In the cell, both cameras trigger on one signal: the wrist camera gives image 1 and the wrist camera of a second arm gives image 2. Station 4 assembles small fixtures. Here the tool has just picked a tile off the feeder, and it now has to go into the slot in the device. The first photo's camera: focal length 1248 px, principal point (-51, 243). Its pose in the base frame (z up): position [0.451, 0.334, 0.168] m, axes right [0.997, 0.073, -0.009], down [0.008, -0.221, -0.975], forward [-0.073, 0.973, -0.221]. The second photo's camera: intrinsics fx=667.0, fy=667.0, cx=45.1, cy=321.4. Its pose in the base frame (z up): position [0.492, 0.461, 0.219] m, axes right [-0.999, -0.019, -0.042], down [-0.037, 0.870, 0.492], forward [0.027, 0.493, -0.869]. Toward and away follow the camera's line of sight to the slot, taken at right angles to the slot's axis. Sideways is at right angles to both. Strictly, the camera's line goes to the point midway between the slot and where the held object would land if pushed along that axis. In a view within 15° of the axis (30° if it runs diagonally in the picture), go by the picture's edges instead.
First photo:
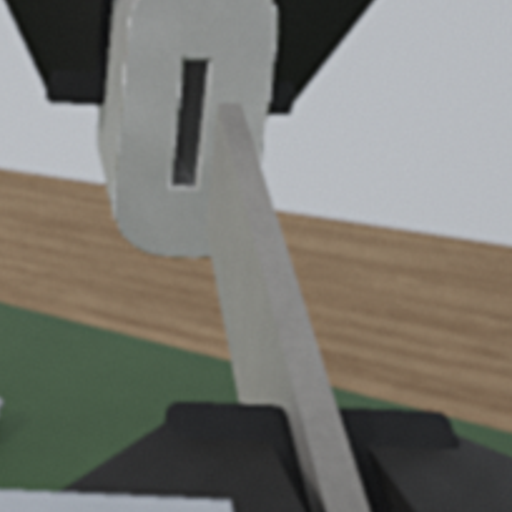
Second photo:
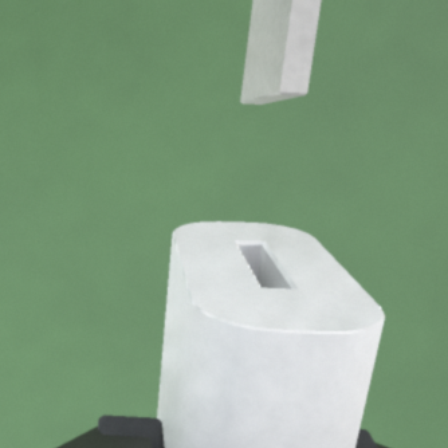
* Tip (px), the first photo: (223, 168)
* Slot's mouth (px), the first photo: (190, 125)
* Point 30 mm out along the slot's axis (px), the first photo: (228, 191)
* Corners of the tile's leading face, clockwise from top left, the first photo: (217, 102), (241, 102), (228, 230), (205, 230)
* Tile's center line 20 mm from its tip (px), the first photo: (243, 250)
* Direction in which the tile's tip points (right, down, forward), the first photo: [0.09, -0.46, 0.88]
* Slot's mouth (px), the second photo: (262, 262)
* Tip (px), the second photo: (269, 100)
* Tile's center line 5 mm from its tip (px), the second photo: (276, 49)
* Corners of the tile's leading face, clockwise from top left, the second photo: (240, 103), (279, 94), (306, 95), (262, 104)
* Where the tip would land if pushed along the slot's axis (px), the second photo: (248, 259)
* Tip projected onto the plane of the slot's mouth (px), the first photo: (201, 131)

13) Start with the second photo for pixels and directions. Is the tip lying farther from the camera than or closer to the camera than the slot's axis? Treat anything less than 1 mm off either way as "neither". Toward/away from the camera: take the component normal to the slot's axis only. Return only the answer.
neither

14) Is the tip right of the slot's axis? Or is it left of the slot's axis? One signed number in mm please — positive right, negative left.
-2

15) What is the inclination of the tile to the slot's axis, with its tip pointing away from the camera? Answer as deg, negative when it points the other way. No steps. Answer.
-9

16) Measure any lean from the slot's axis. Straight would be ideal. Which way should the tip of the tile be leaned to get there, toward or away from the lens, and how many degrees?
Away from the lens, 9°
